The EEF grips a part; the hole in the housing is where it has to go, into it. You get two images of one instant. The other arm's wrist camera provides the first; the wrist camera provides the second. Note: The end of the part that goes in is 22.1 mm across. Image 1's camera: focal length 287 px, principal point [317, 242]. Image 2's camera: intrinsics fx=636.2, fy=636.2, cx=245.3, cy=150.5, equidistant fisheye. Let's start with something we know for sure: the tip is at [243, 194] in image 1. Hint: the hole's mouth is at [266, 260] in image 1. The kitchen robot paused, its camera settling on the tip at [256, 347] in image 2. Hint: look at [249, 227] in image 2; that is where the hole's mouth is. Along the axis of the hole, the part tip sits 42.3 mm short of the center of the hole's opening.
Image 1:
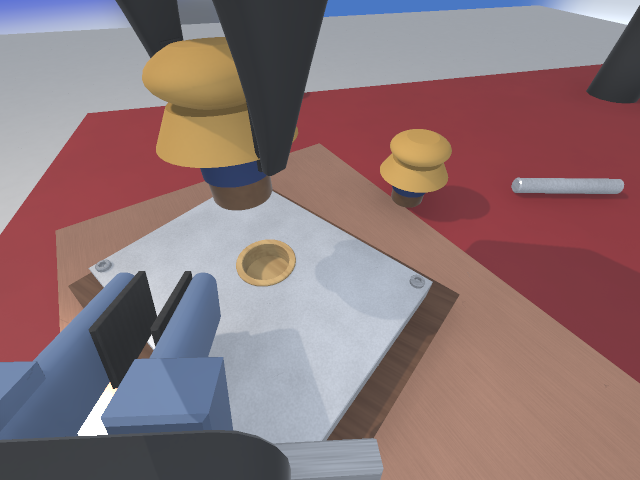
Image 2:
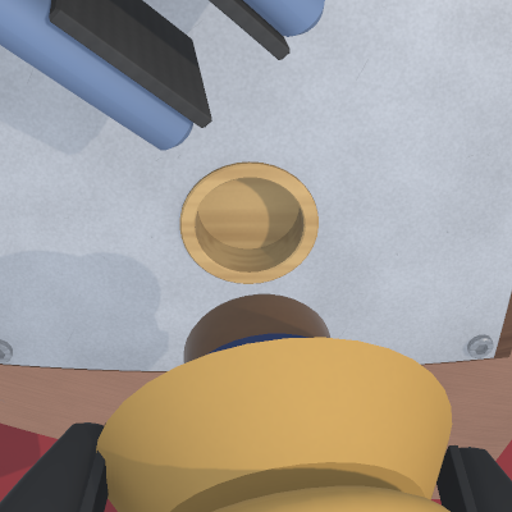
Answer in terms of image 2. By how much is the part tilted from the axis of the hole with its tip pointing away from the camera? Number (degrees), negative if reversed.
-3.3

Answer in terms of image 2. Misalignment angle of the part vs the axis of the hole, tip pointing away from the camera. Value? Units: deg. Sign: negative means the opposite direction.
-3.3

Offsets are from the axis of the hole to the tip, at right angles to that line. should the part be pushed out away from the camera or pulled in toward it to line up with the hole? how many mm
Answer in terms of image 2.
pushed out away from the camera, 3.3 mm

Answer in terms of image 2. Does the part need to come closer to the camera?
No.

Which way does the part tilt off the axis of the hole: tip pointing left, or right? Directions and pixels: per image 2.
left
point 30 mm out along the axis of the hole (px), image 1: [256, 214]
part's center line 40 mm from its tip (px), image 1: [214, 75]
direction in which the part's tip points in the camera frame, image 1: [0.04, 0.75, 0.66]
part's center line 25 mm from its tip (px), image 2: [281, 482]
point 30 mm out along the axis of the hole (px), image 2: [252, 315]
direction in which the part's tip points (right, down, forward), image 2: [-0.11, -0.44, 0.89]
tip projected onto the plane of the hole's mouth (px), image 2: [250, 214]
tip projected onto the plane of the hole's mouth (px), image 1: [260, 264]

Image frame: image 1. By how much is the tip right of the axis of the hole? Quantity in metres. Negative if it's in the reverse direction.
-0.0030
